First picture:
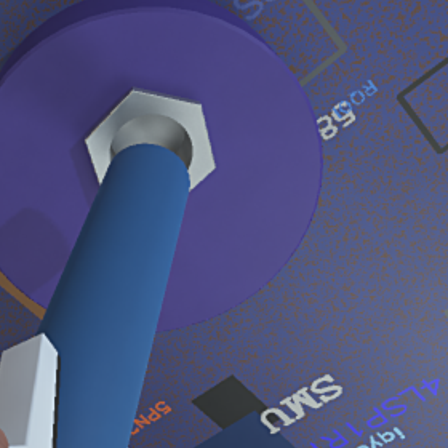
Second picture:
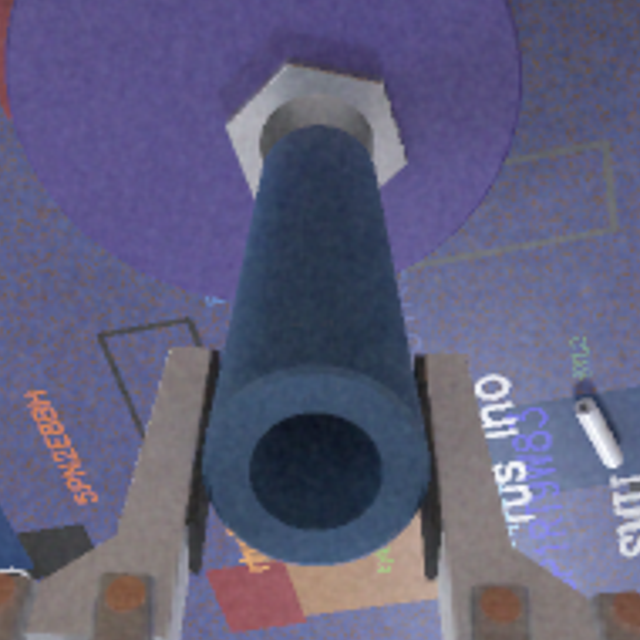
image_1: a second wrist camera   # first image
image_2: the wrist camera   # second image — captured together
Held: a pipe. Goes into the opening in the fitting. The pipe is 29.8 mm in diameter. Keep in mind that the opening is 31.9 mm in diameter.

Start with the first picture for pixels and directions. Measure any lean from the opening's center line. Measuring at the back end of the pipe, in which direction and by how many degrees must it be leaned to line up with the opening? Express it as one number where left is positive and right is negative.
-14.2°
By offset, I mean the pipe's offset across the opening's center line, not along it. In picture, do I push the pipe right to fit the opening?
Yes
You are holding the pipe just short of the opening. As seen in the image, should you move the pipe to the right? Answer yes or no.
Yes
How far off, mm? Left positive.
2.7 mm
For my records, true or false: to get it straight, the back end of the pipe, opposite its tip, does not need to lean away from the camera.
True
